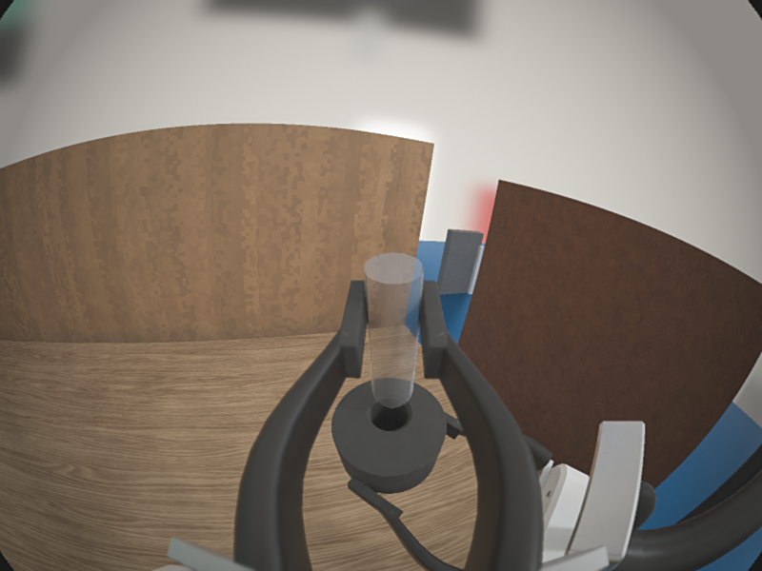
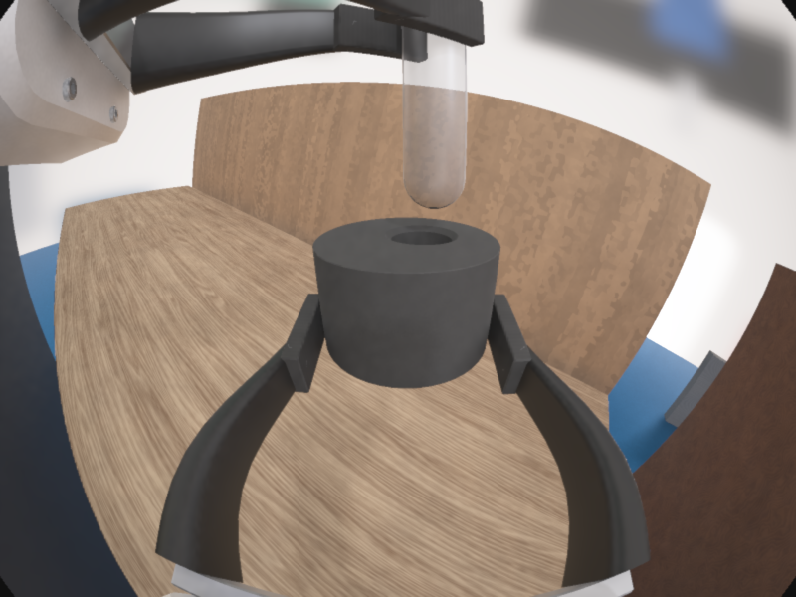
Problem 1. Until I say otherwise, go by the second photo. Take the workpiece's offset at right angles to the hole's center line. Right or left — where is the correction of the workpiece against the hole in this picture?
Left
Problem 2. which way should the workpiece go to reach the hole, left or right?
left
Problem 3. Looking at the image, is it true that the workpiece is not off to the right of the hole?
No
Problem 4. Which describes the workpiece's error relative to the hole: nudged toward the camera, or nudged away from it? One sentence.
It's nudged away from the camera.
